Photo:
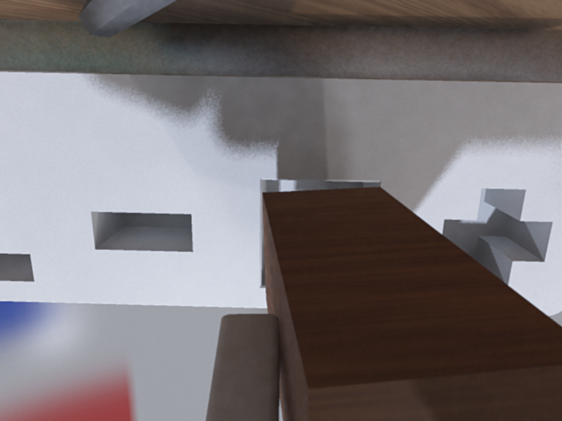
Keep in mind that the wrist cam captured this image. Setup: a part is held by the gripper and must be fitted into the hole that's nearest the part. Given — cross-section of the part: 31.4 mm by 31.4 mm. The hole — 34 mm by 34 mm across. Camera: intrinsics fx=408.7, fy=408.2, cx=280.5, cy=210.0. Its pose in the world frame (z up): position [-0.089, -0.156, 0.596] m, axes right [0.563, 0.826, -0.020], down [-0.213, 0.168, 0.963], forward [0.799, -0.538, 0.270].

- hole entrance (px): x=317, y=236
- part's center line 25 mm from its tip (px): x=344, y=290
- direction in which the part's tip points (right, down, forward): [-0.11, -0.31, 0.94]
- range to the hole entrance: 12.4 cm
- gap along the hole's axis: 12 mm
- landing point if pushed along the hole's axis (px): x=318, y=231
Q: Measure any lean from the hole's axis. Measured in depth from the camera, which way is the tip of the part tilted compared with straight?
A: Toward the camera
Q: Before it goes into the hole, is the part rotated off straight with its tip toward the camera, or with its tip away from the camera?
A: It's rotated with its tip toward the camera.
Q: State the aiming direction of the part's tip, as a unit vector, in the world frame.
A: [0.76, -0.65, -0.04]
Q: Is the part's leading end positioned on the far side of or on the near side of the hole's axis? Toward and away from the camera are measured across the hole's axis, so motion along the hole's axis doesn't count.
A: near side
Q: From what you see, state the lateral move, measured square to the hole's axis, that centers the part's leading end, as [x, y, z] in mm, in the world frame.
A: [-0.1, -0.1, 1.7]
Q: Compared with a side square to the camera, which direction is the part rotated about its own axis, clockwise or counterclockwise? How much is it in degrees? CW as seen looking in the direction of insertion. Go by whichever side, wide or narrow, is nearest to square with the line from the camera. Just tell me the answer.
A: 25 deg clockwise
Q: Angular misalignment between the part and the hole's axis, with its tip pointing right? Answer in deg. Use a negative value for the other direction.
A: -6
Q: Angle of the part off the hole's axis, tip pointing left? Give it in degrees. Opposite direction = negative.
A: 6
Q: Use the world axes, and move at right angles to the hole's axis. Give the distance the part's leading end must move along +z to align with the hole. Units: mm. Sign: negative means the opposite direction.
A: 2
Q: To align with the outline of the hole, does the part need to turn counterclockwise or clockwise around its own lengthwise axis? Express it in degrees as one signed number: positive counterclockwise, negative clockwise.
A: -2
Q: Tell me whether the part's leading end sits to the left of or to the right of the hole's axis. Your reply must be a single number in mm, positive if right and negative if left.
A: 0
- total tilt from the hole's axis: 8 deg
